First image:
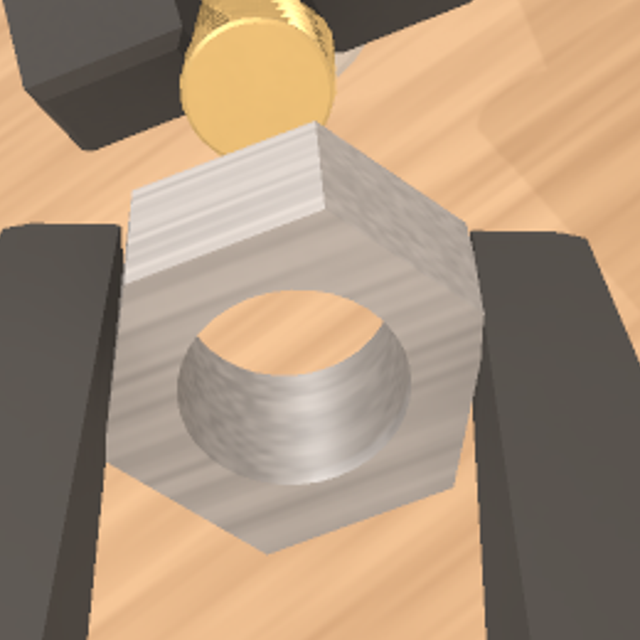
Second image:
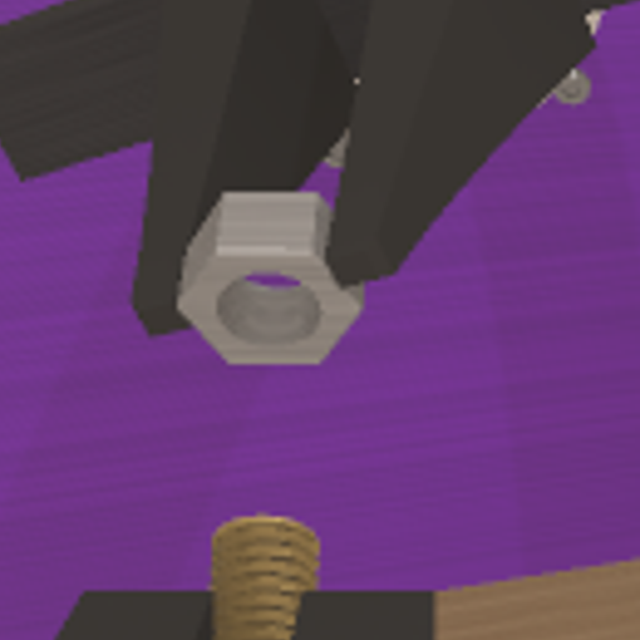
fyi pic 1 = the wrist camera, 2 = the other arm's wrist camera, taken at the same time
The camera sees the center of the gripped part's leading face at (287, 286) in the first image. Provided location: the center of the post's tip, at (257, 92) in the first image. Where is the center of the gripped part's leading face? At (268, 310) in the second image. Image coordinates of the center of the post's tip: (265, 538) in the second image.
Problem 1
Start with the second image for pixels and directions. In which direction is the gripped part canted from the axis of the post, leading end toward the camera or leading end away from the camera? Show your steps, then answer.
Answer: Leading end at (268, 310)
10 mm back along its center line: (277, 241)
If it were straight, that would be at (273, 228)
The difference has a component of 10.7 px away from the camera
At about 5.76 px/mm, that's 10.7 / 5.76 = 1.9 mm
Its rear end leans asin(1.9 / 10) = 11° that way, so its leading end points toward the camera
=> Toward

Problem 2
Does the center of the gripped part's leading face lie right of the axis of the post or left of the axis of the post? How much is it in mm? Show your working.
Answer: Leading end at (268, 310), post at (265, 538)
Gap along the axis ≈ 26.8 mm
Pushed straight on, it lands at (256, 554)
Its miss has a component of 9.0 px left
Scale that way ≈ 10.98 px/mm
Offset = 9.0 / 10.98 = 0.8 mm
=> Left, 0.8 mm

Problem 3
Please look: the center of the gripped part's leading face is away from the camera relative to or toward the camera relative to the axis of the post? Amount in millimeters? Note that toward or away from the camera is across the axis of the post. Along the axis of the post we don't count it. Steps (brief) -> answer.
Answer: The second image: leading end at (268, 310), post at (265, 538)
The first image: leading end at (287, 286), post at (257, 92)
Let g be the gap along the axis, d the offset away from the second image's camera, and s the offset to the right in the second image
s ≈ -0.8 mm
In the second image it looks 22.4 mm out along the axis: 0.89 g - 0.45 d = 22.4
In the first image it looks 9.2 mm out along the axis: 0.27 g + 0.8 d + 0.54 s = 9.2
Solving: g = 26.7 mm, d = 3.0 mm
=> Away, 3.0 mm

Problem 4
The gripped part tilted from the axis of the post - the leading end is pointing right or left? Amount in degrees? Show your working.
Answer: Leading end at (268, 310)
10 mm back along its center line: (277, 241)
If it were straight, that would be at (273, 228)
The difference has a component of 4.6 px right
At about 9.85 px/mm, that's 4.6 / 9.85 = 0.5 mm
Its rear end leans asin(0.5 / 10) = 3° that way, so its leading end points left
=> Left, 3 degrees
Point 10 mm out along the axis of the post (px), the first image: (252, 139)
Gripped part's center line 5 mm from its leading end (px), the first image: (291, 344)
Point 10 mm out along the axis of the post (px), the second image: (270, 442)
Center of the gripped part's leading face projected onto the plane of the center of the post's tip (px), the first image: (292, 129)

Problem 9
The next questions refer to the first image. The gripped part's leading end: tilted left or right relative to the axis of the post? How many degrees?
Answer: Left, 3 degrees

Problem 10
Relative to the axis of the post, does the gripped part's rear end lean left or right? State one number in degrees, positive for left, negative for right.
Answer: -3
